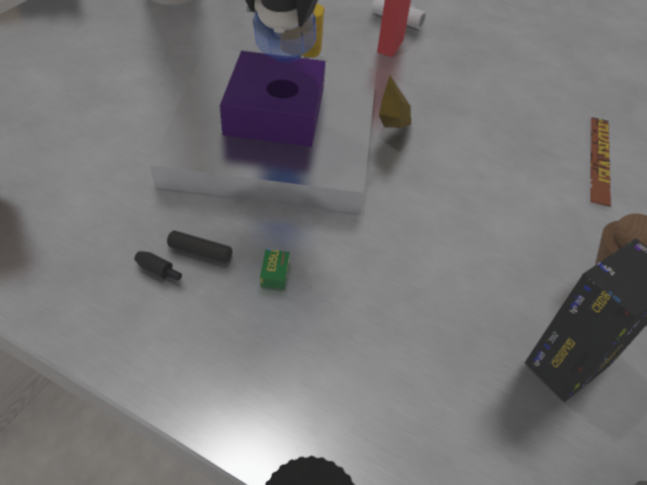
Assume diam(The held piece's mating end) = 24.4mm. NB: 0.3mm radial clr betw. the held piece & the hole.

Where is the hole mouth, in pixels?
(282, 88)
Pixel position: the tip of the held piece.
(287, 52)
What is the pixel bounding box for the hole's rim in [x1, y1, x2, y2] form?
[266, 79, 298, 98]
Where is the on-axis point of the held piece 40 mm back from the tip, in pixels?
(282, 5)
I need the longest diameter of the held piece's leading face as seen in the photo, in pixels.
31 px
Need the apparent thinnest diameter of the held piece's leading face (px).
21 px
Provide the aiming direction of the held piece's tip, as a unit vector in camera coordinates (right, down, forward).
[0.02, 0.52, 0.85]
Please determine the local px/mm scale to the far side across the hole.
0.8
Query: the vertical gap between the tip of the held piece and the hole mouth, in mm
28 mm
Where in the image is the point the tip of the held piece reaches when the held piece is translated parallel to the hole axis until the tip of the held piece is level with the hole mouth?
(286, 84)
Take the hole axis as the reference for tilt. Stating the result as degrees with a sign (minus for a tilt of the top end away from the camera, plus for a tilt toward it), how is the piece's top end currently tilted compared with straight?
+9°
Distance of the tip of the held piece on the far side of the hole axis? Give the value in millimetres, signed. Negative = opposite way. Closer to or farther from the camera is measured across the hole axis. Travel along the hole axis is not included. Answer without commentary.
6
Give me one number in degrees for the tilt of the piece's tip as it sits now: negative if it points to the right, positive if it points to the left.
-5°
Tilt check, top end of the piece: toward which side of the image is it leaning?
Left
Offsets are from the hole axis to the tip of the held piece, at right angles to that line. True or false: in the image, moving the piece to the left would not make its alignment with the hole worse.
True
